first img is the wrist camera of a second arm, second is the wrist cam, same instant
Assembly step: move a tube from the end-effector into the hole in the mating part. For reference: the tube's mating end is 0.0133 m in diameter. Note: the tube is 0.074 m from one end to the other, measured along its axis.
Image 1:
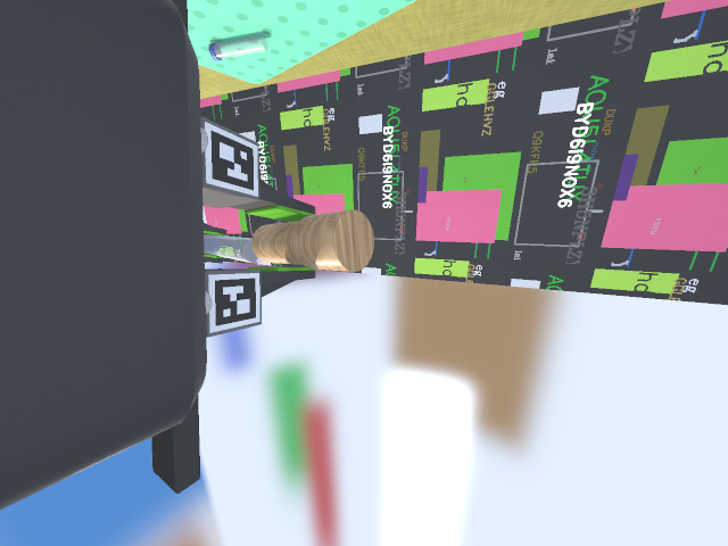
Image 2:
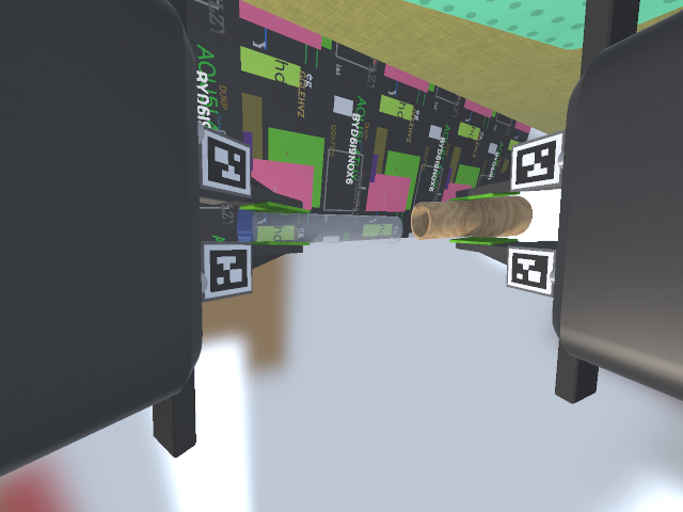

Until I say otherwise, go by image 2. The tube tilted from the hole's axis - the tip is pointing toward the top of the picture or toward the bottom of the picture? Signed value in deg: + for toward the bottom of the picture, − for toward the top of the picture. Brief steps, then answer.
Tip at [397, 230]
50 mm back along its center line: [295, 228]
If it were straight, that would be at [296, 236]
The difference has a component of 8.1 px toward the top of the picture
At about 2.19 px/mm, that's 8.1 / 2.19 = 3.7 mm
Its tail end leans asin(3.7 / 50) = 4° that way, so its tip points toward the bottom of the picture
=> 4
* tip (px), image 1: [256, 251]
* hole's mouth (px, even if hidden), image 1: [270, 243]
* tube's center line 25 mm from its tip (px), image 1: [235, 248]
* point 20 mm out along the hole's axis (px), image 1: [250, 244]
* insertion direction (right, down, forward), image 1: [0.77, 0.06, -0.63]
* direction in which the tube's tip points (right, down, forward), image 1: [0.76, 0.13, -0.63]
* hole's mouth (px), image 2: [419, 221]
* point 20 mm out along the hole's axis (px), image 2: [382, 223]
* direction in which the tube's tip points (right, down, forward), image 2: [0.98, 0.00, 0.18]
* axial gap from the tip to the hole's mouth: 12.4 mm
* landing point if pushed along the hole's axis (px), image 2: [420, 228]
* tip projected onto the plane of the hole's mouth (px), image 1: [269, 251]
